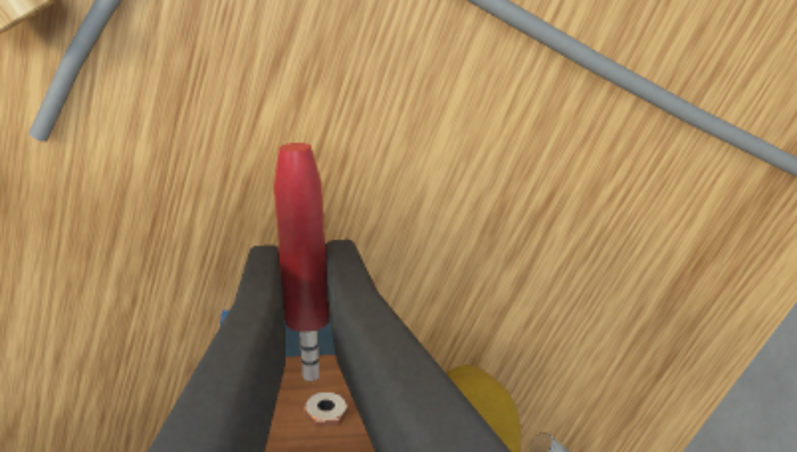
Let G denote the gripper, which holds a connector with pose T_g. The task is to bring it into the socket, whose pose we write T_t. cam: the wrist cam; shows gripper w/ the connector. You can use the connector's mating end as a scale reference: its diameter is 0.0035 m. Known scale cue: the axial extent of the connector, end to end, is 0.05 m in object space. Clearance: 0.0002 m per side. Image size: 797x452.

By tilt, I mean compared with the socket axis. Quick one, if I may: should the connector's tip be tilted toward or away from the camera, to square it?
Away
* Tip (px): (311,377)
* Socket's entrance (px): (326,405)
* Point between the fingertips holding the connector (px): (304,277)
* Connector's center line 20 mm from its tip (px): (305,293)
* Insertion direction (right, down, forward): [0.00, 0.89, 0.46]
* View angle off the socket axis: 49 deg
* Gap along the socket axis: 8 mm
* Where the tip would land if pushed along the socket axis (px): (311,406)
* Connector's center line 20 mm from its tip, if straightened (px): (310,296)
